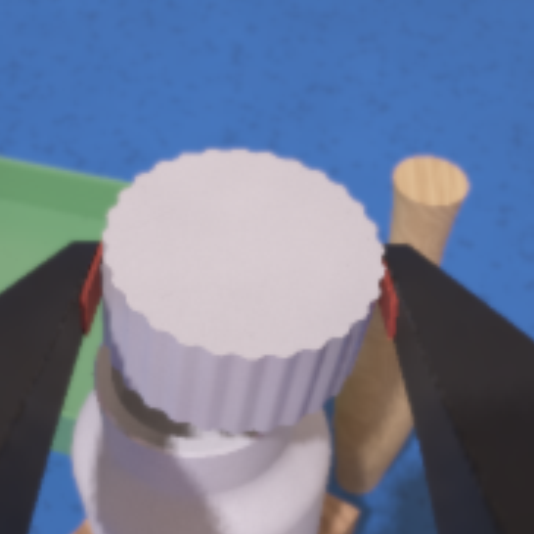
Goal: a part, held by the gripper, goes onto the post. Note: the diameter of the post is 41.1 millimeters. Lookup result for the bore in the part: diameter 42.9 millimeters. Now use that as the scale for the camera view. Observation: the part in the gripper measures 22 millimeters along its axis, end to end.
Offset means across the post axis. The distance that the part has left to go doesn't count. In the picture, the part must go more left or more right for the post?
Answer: More left
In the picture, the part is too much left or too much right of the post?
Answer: Too much right
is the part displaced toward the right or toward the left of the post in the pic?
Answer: toward the right
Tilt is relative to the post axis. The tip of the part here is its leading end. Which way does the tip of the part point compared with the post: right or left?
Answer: Left
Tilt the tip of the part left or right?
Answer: Right
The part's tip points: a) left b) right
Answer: a
